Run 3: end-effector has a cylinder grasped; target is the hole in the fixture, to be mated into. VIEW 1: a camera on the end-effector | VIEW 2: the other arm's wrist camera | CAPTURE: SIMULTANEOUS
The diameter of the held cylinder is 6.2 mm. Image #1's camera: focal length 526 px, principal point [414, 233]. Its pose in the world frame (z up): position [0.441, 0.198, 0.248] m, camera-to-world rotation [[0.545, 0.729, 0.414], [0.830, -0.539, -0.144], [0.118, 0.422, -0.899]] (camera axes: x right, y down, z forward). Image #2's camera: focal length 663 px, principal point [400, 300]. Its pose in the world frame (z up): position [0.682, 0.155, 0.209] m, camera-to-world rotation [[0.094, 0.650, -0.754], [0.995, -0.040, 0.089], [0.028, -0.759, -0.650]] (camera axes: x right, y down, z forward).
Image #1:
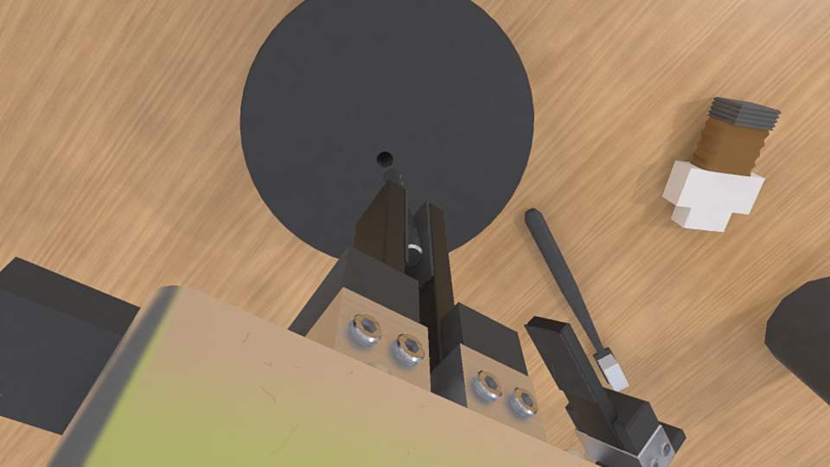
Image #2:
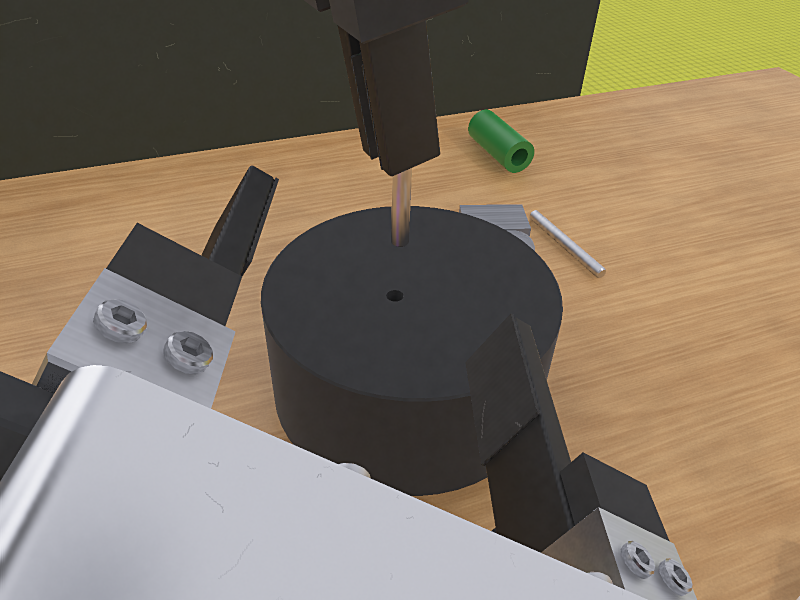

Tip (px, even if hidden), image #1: [391, 176]
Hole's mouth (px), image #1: [385, 159]
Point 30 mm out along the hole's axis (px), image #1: [391, 186]
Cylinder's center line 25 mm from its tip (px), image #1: [398, 203]
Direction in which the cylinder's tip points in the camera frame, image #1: [-0.12, -0.42, 0.90]
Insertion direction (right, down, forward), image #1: [-0.12, -0.42, 0.90]
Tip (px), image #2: [399, 242]
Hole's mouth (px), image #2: [395, 295]
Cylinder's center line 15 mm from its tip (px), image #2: [401, 205]
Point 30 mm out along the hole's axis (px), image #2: [397, 227]
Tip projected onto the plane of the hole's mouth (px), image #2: [398, 294]
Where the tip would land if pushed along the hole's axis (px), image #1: [386, 156]
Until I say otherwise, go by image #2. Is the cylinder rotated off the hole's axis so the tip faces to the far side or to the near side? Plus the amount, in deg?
0 degrees
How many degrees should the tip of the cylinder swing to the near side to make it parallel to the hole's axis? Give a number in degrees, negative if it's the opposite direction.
0
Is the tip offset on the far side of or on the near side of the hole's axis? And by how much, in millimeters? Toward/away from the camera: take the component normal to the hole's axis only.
Far side, 0.6 mm
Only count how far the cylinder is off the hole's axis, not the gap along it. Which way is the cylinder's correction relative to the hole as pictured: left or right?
Left
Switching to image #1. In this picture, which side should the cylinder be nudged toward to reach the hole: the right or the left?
It should be nudged toward the left.
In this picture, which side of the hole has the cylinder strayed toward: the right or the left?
It has strayed toward the right.
